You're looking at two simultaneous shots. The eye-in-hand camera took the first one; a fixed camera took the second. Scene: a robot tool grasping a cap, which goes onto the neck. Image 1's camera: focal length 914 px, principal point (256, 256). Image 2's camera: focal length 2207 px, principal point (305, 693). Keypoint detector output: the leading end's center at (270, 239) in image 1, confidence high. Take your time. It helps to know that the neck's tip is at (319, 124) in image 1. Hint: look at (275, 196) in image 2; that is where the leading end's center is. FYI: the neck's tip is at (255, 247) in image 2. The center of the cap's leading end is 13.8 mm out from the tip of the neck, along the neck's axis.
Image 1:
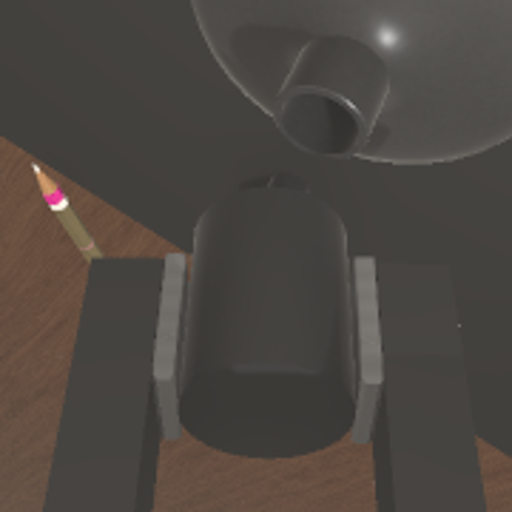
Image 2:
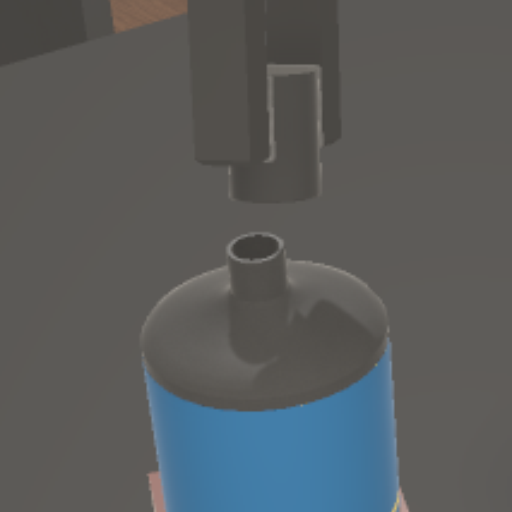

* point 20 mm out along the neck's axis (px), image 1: (260, 249)
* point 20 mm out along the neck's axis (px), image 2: (246, 161)
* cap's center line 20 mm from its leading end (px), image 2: (271, 94)
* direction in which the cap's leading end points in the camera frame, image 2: [0.03, 0.93, 0.36]
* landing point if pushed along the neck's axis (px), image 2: (281, 255)
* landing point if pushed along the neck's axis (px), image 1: (308, 158)
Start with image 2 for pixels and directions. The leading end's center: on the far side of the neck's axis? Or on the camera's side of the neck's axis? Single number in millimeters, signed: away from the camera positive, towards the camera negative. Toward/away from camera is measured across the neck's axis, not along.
-4.5
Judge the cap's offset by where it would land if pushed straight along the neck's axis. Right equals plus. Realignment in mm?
-5.2 mm
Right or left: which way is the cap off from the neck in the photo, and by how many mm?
Right, 5.2 mm
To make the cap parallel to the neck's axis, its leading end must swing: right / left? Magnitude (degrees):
right, 4 degrees
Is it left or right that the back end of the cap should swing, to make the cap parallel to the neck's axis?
left
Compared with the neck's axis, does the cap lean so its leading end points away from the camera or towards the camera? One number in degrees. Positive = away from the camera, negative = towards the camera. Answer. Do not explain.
-21
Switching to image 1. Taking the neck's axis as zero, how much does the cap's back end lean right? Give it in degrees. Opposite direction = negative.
17
